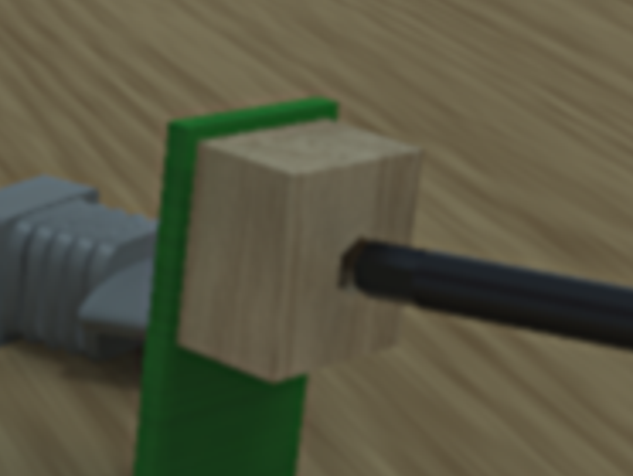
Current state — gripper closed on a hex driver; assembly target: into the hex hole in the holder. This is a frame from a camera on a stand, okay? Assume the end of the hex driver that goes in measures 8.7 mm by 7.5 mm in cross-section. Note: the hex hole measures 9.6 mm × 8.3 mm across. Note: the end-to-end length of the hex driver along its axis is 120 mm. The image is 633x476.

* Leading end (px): (365, 267)
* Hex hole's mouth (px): (357, 266)
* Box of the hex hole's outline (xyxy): [337, 236, 377, 296]
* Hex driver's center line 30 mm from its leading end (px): (555, 304)
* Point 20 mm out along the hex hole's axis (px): (467, 305)
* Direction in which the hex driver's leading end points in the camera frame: [-0.85, -0.12, 0.51]
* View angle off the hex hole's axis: 54 degrees
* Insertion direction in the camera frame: [-0.76, -0.22, 0.62]
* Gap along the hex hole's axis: 3.4 mm
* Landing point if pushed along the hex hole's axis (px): (347, 261)
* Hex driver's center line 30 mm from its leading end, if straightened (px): (536, 328)
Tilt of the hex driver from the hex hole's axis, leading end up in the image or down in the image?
Down
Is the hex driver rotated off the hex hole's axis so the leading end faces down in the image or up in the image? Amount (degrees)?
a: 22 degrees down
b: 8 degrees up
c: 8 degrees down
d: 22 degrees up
c
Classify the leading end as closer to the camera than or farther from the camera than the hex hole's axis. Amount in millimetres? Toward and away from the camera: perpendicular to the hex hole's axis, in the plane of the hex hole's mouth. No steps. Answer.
Closer, 2.7 mm
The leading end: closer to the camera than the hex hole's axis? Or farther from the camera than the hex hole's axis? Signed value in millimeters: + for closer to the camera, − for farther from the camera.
2.7
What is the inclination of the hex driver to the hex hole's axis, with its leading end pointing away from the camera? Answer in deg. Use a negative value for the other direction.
-7
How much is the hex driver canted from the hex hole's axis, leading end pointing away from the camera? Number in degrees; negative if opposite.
-7
